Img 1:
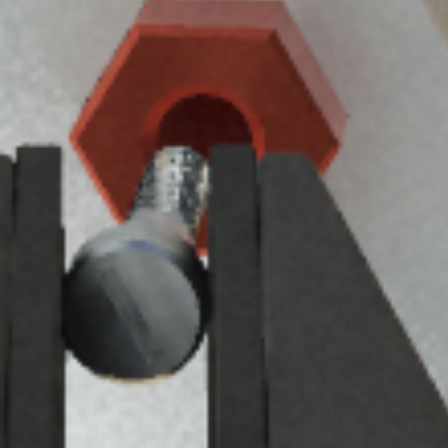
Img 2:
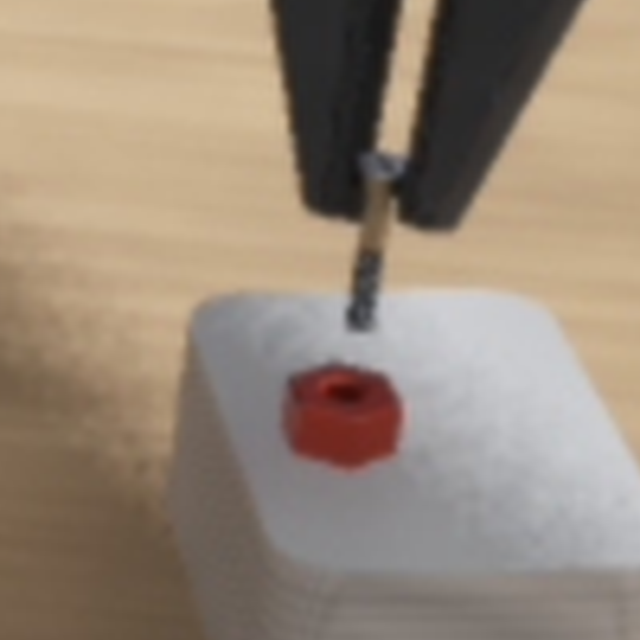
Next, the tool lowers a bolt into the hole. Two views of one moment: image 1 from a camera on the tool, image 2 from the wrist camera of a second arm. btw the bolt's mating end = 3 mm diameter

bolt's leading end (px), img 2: (358, 327)
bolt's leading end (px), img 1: (178, 178)
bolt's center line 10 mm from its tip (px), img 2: (372, 240)
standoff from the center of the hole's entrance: 8 mm
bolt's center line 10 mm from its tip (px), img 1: (154, 246)
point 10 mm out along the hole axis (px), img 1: (181, 205)
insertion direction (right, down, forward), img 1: [0.11, -0.18, 0.98]
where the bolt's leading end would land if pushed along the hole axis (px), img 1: (194, 132)
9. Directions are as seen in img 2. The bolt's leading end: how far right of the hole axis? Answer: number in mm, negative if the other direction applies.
0
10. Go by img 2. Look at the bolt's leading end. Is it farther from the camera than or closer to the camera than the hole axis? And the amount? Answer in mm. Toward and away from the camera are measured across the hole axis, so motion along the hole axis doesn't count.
1 mm closer
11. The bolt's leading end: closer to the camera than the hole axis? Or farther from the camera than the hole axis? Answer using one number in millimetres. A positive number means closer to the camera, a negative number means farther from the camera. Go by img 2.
1
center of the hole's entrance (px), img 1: (202, 144)
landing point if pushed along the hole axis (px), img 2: (347, 391)
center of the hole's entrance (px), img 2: (345, 388)
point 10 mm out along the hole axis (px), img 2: (359, 304)
